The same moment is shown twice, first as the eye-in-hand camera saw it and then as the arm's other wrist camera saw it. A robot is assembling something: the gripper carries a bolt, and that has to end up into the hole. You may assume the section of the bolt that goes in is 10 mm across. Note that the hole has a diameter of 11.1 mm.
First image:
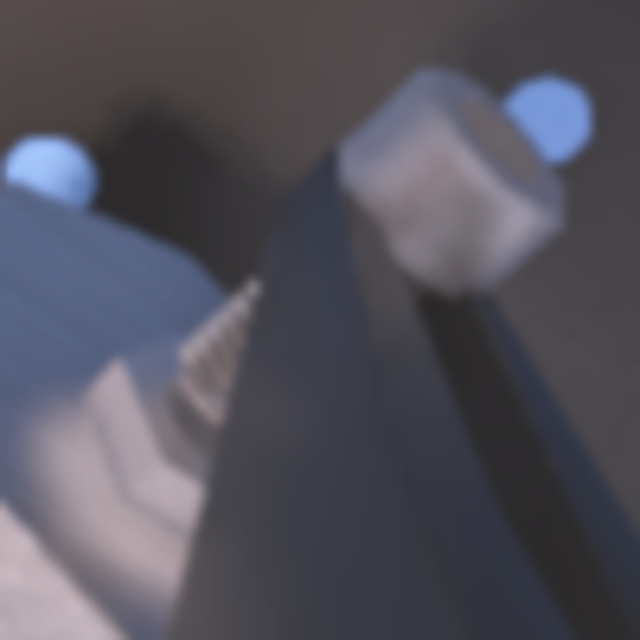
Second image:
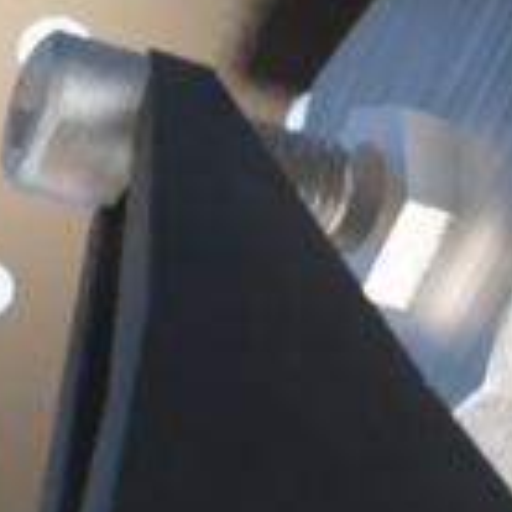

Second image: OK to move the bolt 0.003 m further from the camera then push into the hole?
Not yet. That move goes the wrong way. Swing the bolt's back end 4 degrees further from the camera, pivoting on its tip. Move the bolt 0.003 m nearer to the camera. Then slide it straight in.
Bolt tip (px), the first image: x=222, y=388
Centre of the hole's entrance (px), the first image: x=220, y=428
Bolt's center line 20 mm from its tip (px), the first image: x=391, y=239
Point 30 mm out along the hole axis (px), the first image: x=477, y=180
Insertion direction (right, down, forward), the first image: [-0.64, 0.71, 0.29]
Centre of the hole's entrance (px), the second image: x=356, y=196
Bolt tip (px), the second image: x=327, y=190
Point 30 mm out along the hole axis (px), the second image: x=64, y=109
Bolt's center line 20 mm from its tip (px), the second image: x=142, y=138
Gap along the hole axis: 0.002 m
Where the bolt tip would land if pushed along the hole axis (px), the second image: x=344, y=195
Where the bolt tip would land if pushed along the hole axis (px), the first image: x=208, y=402
